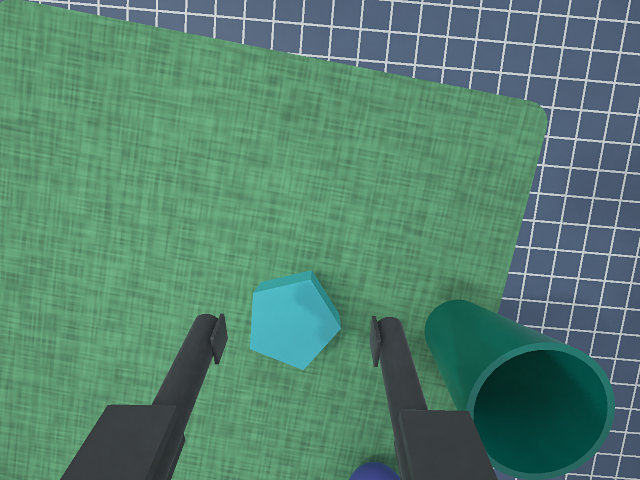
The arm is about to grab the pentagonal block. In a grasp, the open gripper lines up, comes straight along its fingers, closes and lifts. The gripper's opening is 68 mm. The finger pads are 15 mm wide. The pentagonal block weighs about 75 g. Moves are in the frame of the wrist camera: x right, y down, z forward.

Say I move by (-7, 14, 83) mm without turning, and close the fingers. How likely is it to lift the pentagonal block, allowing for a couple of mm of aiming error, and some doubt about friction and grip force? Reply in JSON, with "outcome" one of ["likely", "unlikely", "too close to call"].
{"outcome": "likely"}

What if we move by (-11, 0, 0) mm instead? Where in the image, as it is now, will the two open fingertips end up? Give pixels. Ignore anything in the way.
(202, 325) and (346, 328)

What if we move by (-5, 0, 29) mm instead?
(232, 312) and (353, 314)
